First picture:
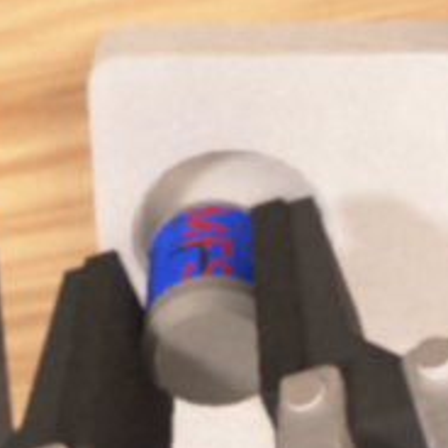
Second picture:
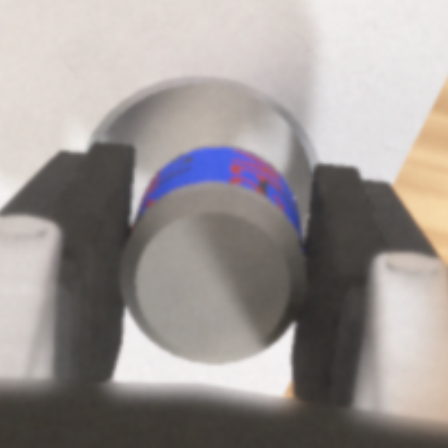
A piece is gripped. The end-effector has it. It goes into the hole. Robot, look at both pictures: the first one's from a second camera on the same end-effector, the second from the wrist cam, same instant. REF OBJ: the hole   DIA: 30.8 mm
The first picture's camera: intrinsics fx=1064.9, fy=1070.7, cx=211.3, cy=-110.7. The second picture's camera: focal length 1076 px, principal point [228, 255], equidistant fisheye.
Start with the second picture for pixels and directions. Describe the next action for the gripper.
It's lined up and straight, so push it straight in.
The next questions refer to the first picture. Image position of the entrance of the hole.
[232, 237]
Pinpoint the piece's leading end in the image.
[214, 246]
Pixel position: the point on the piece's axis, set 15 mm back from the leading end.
[214, 311]
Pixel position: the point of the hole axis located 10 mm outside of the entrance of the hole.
[233, 278]
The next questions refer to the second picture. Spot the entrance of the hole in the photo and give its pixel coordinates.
[199, 200]
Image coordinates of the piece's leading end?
[219, 218]
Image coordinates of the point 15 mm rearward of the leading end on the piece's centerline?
[215, 256]
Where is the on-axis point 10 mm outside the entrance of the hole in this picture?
[196, 223]
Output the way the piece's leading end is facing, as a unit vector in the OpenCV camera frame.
[0.02, -0.33, 0.94]
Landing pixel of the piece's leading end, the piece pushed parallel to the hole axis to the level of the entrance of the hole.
[219, 212]
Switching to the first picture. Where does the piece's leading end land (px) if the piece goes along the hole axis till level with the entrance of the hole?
[214, 235]
